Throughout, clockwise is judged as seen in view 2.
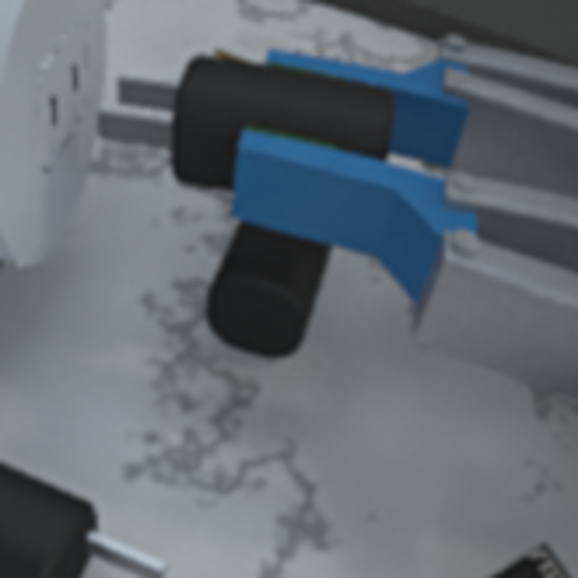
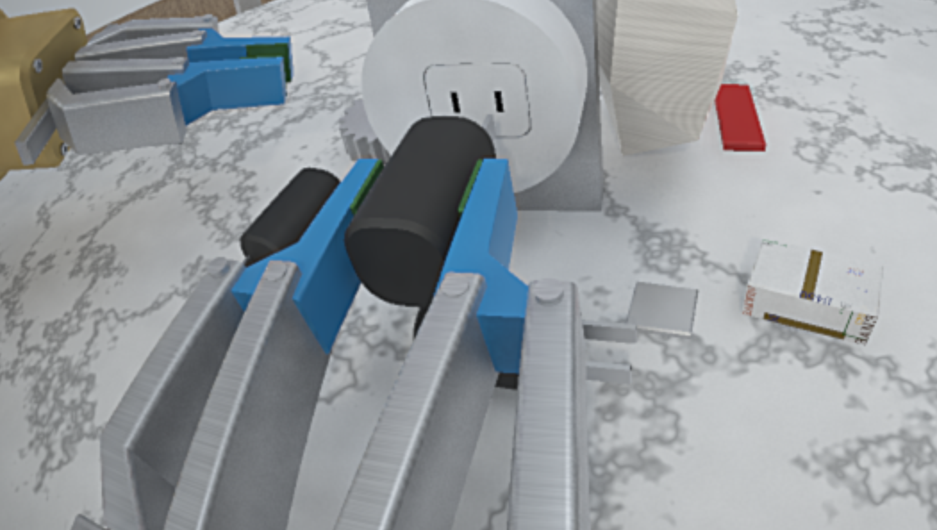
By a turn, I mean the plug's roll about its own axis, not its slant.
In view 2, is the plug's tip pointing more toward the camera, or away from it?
away
